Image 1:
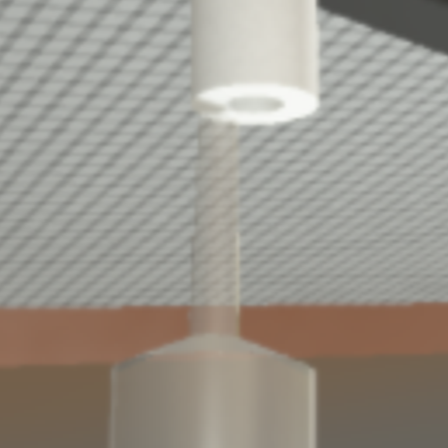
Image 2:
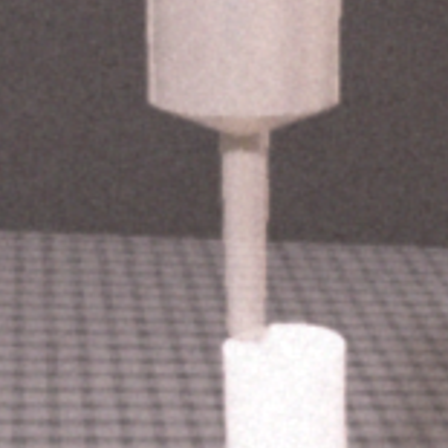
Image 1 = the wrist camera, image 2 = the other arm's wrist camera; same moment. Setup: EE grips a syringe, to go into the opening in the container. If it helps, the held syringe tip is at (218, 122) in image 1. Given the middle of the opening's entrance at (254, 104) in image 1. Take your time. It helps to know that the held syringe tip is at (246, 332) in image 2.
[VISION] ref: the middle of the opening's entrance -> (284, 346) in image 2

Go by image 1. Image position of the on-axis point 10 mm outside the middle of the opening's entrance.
(255, 207)
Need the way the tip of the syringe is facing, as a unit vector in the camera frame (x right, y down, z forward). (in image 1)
[0.00, -0.95, 0.31]
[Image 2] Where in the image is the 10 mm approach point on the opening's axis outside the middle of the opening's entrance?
(282, 251)
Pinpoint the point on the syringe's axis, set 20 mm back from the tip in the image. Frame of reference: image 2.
(244, 139)
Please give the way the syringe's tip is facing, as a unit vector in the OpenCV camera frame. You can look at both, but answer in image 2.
[-0.02, 0.98, 0.21]
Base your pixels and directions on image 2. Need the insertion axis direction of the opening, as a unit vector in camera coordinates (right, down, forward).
[0.00, 0.97, 0.25]
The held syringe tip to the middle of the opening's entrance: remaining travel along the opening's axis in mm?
1.0 mm
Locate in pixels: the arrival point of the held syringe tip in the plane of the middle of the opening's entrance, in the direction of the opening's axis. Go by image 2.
(246, 342)
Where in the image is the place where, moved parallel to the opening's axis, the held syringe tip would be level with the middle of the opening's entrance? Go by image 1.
(218, 111)
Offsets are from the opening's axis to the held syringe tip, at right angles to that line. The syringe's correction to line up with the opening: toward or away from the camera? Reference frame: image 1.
Toward
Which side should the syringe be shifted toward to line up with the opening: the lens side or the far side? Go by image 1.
the lens side
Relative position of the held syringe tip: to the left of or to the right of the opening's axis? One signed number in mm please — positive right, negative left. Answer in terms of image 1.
-3.4
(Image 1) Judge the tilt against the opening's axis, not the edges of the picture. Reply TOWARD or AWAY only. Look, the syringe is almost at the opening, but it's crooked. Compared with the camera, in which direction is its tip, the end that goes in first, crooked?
AWAY
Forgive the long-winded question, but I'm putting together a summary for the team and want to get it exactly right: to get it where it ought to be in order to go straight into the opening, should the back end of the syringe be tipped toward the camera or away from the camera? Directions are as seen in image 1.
Away
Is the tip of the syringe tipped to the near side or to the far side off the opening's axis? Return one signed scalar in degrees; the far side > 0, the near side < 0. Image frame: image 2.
-2.1
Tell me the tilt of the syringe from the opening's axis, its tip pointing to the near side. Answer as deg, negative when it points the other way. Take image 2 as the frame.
2.1
